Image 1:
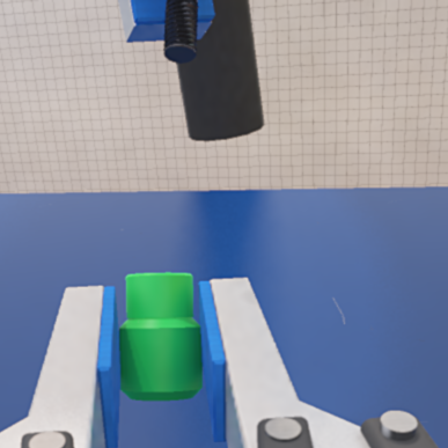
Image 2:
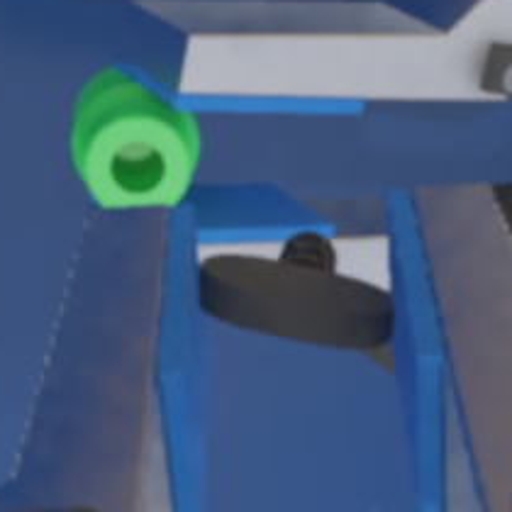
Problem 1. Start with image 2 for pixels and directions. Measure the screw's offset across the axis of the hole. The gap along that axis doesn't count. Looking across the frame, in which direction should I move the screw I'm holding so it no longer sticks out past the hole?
To the left.
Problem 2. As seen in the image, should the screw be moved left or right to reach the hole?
Left
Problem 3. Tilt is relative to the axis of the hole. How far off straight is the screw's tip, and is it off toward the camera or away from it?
8°, away from the camera
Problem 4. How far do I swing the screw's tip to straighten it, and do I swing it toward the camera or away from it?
8°, toward the camera
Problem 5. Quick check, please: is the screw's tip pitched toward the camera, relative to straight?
No
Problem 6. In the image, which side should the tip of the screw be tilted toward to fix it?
Left
